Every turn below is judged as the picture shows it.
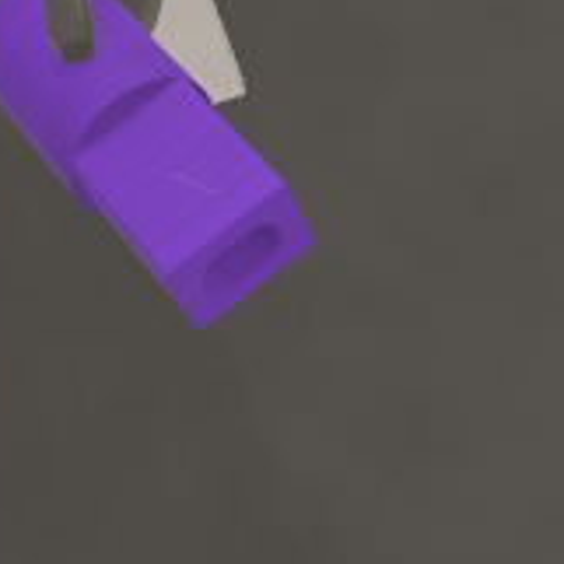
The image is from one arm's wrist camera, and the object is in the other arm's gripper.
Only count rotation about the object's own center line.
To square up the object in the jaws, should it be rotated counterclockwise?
no
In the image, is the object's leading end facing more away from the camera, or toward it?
toward
